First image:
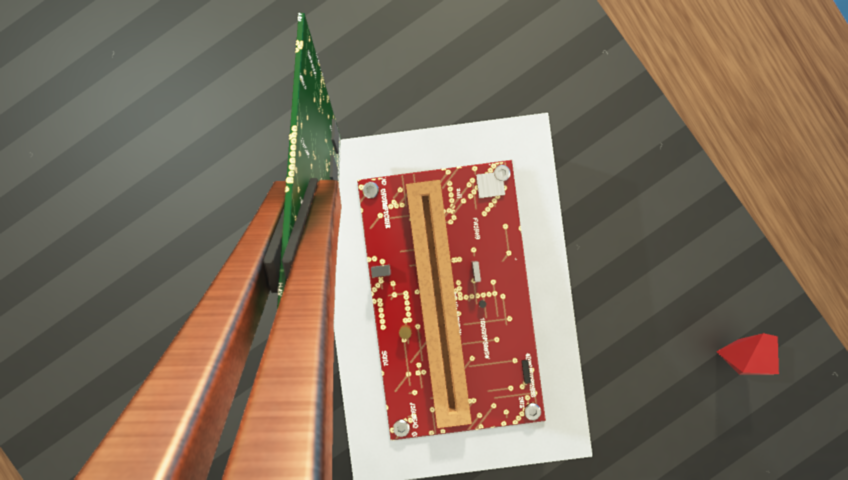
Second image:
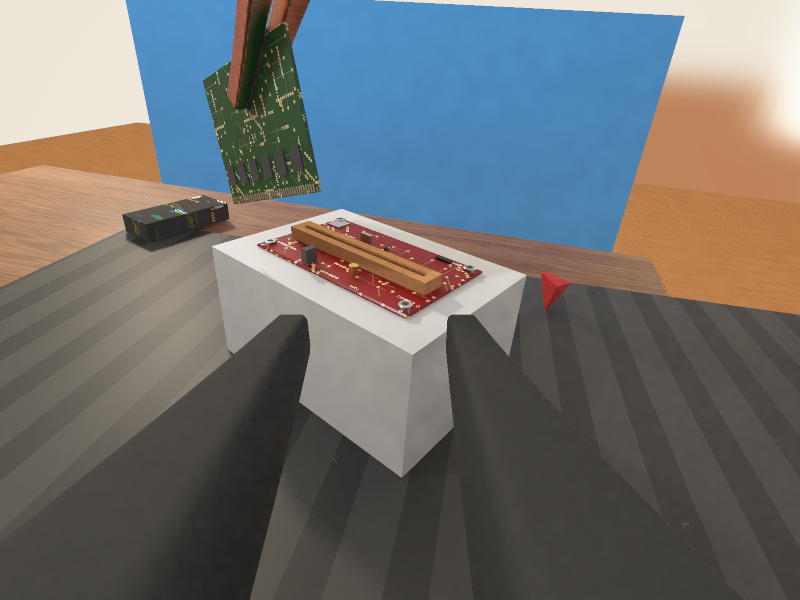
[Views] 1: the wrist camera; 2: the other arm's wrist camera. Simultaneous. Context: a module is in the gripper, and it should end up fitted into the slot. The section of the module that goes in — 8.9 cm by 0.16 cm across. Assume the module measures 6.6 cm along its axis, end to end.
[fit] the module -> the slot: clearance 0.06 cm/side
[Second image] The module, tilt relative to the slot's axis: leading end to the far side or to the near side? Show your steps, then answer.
If it were straight, the module would be seen about 73° from end-on
It's seen about 89° from end-on
Its tail end leans 89 - 73 = 16° to the far side, so its leading end points to the near side
Answer: near side

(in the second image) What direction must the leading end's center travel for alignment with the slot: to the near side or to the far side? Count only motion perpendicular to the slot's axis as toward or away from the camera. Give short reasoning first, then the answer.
Leading end at (271, 198), slot at (359, 247)
Gap along the axis ≈ 27.9 mm
Pushed straight in, it lands at (275, 250)
Its miss has a component of 0.9 px to the near side
Scale that way ≈ 0.74 px/mm
Offset = 0.9 / 0.74 = 1.2 mm
Answer: far side

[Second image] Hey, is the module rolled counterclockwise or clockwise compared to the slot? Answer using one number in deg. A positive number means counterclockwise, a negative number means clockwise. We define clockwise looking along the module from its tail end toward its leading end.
-6

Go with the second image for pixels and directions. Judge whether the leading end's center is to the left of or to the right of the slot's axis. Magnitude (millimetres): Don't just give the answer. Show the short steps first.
Leading end at (271, 198), slot at (359, 247)
Gap along the axis ≈ 27.9 mm
Pushed straight in, it lands at (275, 250)
Its miss has a component of 84.1 px left
Scale that way ≈ 1.88 px/mm
Offset = 84.1 / 1.88 = 44.7 mm
Answer: left, 44.7 mm
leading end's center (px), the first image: (334, 248)
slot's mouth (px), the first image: (438, 303)
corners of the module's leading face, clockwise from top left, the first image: (336, 143), (340, 143), (332, 369), (328, 370)
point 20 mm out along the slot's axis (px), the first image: (440, 310)
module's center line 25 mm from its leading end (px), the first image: (322, 224)
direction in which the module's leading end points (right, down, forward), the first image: [0.01, 0.32, 0.95]
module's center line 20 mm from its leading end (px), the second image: (262, 157)
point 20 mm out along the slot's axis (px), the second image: (360, 213)
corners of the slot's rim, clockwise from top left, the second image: (305, 226), (309, 225), (424, 273), (421, 274)
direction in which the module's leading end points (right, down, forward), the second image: [0.16, 0.95, 0.26]
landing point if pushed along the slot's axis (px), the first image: (346, 247)

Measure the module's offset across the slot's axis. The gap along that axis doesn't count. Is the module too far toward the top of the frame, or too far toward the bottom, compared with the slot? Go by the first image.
Too far toward the top

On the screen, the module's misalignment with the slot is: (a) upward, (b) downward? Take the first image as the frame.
(a) upward
